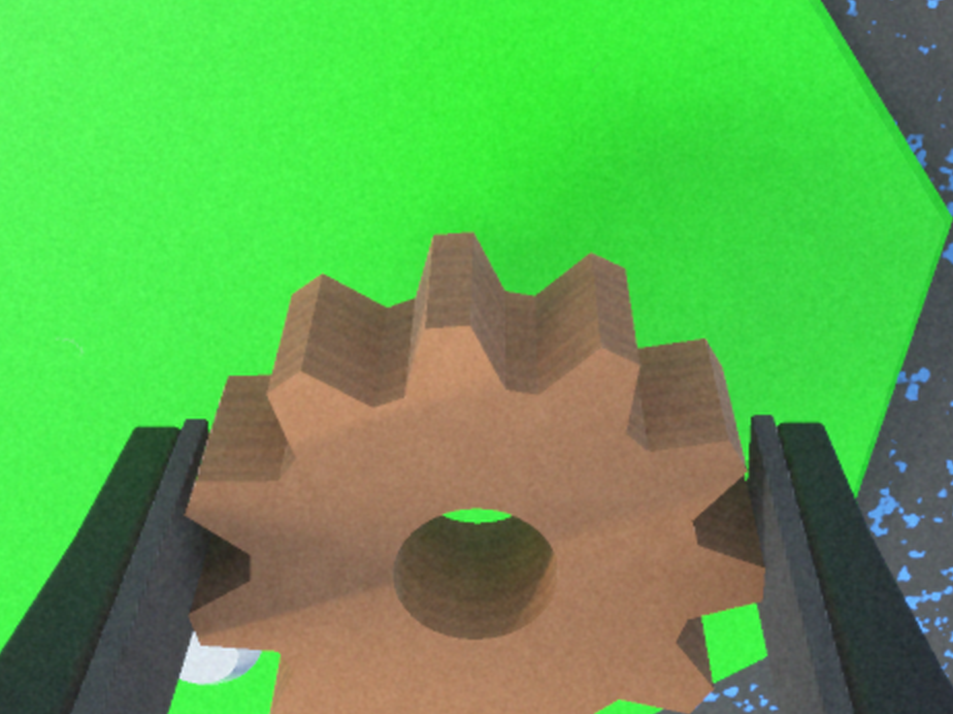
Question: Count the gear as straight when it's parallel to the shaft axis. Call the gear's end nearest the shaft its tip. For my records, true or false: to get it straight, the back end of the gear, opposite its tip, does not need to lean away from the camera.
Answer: True
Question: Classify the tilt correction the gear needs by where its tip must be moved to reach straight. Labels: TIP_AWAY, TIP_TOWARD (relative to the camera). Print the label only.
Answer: TIP_AWAY
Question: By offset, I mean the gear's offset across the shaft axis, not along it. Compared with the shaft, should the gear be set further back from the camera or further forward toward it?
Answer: Further back
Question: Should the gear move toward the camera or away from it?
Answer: away
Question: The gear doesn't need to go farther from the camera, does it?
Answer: Yes, it does.
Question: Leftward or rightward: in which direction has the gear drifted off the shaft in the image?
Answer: Rightward
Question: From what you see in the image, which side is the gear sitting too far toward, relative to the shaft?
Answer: The right
